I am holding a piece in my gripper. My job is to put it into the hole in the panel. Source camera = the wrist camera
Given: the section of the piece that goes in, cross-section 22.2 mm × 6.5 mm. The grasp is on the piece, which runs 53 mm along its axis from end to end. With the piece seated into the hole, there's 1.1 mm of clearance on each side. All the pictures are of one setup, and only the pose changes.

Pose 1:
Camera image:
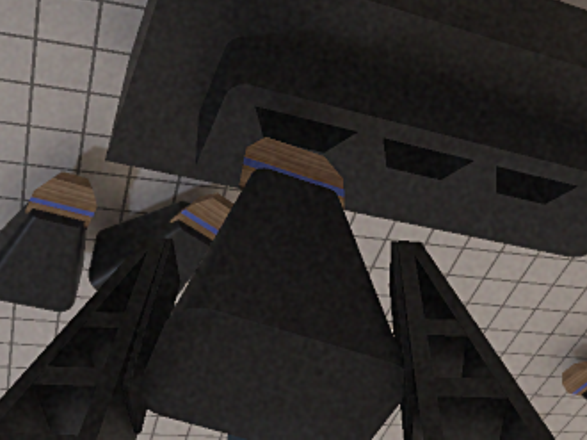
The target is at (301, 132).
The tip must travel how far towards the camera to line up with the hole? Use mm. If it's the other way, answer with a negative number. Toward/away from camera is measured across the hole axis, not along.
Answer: 0.5
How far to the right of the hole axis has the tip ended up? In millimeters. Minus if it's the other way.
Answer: -2.7
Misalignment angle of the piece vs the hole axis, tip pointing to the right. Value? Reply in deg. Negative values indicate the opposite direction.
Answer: 8
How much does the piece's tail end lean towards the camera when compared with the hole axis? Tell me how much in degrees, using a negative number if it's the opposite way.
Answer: 5
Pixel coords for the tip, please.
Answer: (292, 153)
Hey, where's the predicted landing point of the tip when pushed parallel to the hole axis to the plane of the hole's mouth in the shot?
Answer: (289, 136)

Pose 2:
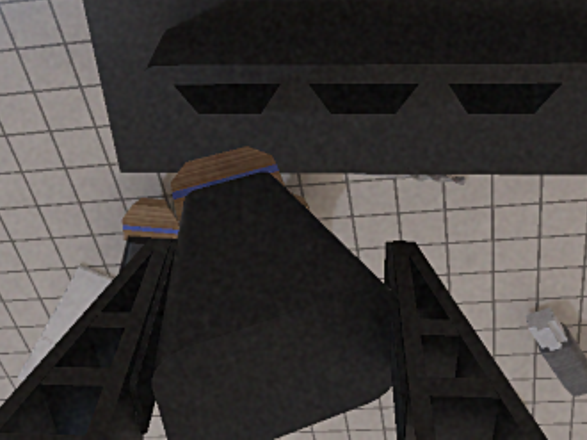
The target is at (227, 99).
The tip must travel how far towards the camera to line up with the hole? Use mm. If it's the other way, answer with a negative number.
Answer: 6.9
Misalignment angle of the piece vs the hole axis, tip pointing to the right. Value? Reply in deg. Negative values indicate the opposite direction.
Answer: -19
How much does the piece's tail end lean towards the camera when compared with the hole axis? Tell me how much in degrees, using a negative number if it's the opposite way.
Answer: 8
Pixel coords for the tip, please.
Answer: (218, 161)
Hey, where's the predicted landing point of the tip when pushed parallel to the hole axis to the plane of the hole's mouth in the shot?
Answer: (227, 122)

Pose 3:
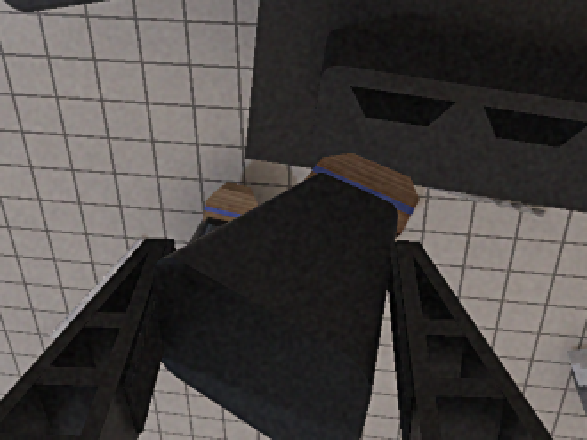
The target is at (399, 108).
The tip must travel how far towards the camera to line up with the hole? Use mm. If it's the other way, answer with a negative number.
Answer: 3.2
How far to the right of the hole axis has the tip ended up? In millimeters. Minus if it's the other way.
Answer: -5.3
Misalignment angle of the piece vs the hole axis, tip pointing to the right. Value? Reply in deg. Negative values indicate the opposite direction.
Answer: 21
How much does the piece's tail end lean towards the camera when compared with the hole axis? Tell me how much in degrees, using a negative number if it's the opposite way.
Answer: 6
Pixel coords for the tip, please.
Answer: (378, 172)
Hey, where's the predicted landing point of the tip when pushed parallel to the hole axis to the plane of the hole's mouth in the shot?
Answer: (378, 119)

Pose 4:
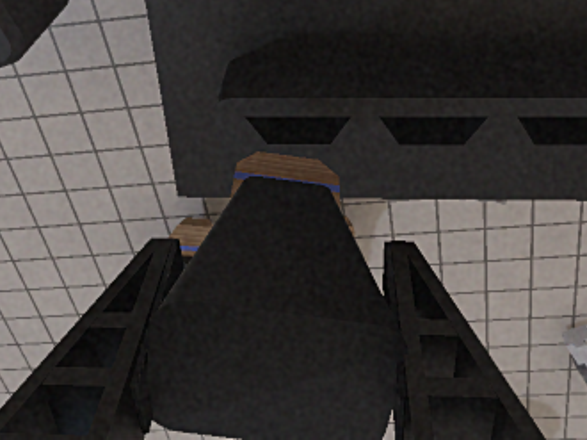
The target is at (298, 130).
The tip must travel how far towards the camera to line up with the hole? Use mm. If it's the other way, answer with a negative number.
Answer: 0.2
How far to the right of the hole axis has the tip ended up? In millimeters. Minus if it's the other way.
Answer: -1.9
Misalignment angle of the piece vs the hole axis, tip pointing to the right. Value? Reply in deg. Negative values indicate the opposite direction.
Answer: -1
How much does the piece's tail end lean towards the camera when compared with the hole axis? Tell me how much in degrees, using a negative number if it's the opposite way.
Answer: 5
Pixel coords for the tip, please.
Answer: (287, 163)
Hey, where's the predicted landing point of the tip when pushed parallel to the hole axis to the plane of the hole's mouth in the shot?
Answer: (290, 130)

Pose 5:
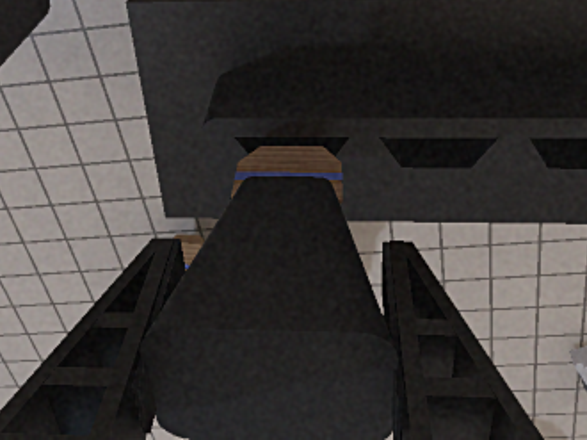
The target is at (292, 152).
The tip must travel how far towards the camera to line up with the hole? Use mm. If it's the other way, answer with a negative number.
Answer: 0.0
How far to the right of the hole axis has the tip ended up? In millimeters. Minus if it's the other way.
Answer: 0.0
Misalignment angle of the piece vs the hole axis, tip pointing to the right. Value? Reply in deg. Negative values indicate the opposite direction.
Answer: 0
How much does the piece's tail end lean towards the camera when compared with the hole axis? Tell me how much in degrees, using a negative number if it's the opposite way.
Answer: 0
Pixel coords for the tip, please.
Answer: (292, 153)
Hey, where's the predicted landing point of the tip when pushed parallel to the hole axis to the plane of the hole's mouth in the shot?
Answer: (292, 152)

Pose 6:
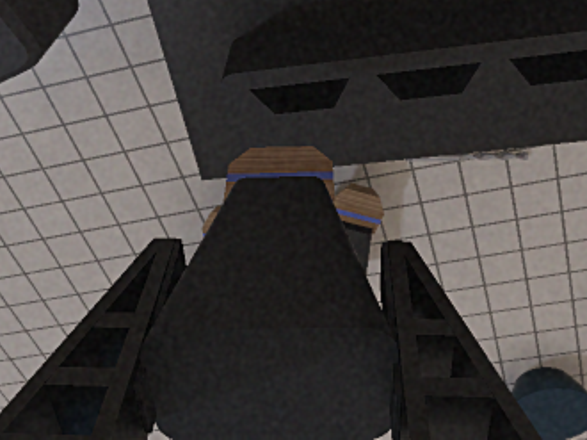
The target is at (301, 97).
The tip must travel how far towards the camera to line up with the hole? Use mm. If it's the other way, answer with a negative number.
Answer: 1.0
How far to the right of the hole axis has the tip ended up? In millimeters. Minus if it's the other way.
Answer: -3.6
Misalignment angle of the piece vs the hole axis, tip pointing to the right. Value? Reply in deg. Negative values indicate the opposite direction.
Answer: -2
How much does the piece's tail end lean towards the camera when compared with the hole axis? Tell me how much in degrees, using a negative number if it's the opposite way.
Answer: 0
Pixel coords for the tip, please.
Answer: (282, 154)
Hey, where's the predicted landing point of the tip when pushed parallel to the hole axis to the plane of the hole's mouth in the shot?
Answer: (287, 99)

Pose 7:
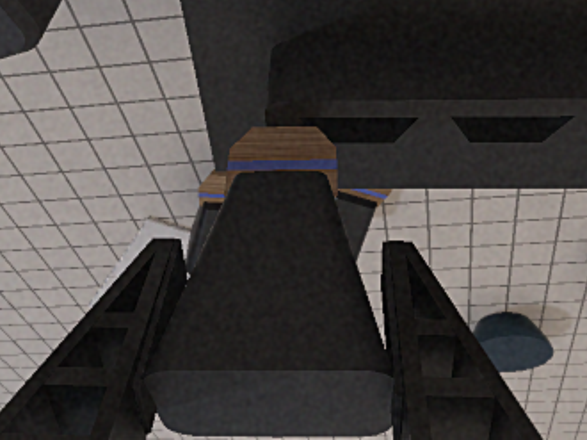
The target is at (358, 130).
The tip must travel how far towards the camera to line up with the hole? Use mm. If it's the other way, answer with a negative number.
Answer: 0.5
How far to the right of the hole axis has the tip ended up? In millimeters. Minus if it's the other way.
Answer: -16.2
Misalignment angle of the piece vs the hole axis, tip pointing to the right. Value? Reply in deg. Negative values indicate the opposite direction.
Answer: -1
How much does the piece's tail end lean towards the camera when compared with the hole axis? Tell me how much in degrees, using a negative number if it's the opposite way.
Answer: -1
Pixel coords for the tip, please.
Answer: (284, 132)
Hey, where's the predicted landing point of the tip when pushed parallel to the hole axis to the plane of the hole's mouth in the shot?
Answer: (284, 131)

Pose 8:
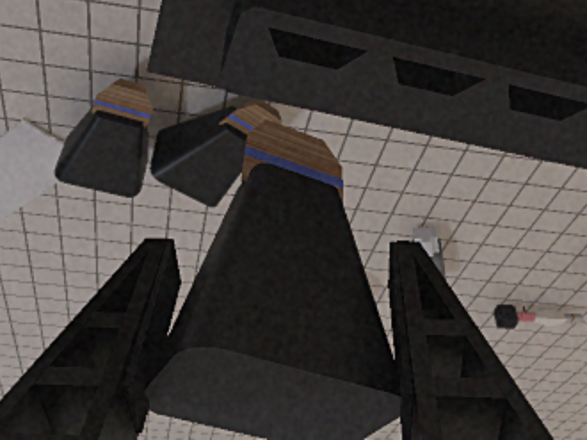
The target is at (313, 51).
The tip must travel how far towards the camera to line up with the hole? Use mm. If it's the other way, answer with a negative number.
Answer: 2.5
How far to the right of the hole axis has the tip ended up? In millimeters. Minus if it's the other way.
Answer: -5.2
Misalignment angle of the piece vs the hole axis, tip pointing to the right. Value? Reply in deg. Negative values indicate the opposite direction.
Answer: 2
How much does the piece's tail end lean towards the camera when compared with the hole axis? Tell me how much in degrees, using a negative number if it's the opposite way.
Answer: 2
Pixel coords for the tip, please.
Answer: (291, 135)
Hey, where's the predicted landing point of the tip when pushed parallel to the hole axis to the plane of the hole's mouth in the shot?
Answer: (292, 58)
